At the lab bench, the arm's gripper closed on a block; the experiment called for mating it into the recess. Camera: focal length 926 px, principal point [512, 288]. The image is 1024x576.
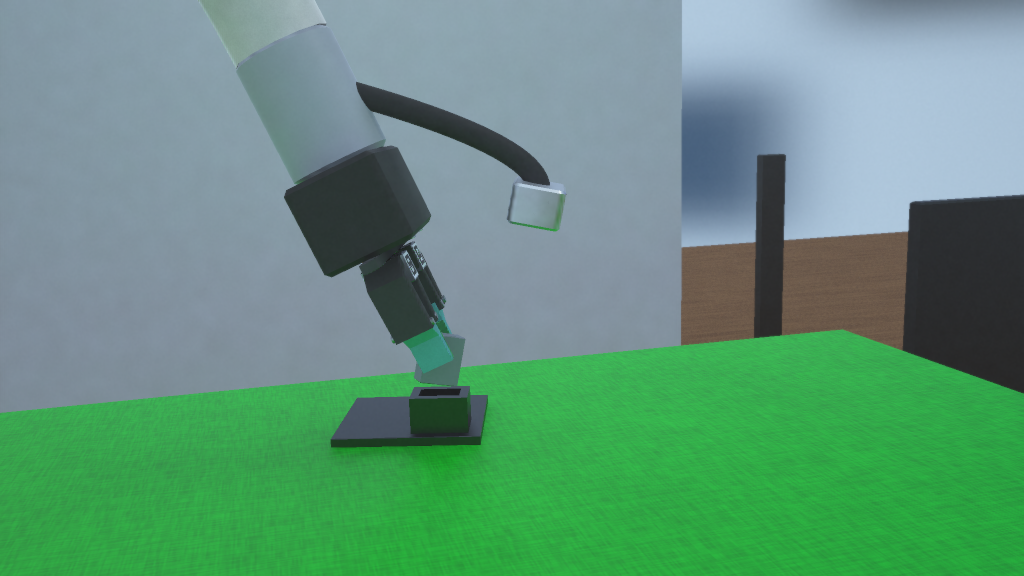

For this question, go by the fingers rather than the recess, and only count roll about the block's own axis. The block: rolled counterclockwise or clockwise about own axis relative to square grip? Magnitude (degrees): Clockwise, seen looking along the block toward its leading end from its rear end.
counterclockwise, 23°
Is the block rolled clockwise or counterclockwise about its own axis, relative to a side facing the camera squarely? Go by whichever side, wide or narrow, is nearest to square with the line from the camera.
counterclockwise
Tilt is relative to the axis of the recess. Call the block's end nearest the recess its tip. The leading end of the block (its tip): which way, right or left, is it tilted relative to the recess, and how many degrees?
Left, 12°
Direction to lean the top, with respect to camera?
Toward the camera.
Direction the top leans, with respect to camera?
Away from the camera.
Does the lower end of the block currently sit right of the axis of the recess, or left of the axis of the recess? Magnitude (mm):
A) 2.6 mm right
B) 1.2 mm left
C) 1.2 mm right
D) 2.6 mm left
D
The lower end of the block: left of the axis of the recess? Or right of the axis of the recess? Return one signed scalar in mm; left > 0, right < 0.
+2.6
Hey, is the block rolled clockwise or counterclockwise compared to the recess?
counterclockwise
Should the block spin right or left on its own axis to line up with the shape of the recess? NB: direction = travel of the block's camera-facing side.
left
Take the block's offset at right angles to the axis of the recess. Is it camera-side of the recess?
Yes.
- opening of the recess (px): [440, 392]
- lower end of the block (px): [435, 382]
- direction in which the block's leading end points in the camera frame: [-0.17, 0.98, 0.05]
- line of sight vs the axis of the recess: 73°
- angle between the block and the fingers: 36°
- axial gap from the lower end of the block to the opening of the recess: 9.6 mm
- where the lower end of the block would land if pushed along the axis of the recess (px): [436, 398]
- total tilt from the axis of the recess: 14°
